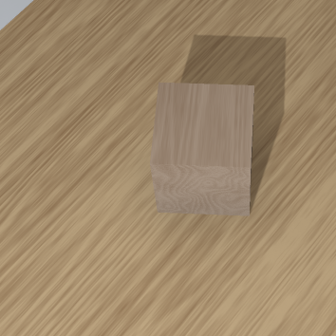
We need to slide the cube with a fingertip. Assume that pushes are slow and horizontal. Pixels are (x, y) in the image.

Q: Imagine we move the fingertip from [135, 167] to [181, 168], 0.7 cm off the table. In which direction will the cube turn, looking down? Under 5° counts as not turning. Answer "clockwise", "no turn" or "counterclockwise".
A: no turn

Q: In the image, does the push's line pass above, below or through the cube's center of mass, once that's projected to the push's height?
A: Through it

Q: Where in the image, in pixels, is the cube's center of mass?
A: [204, 150]

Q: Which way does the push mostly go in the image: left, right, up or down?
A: right
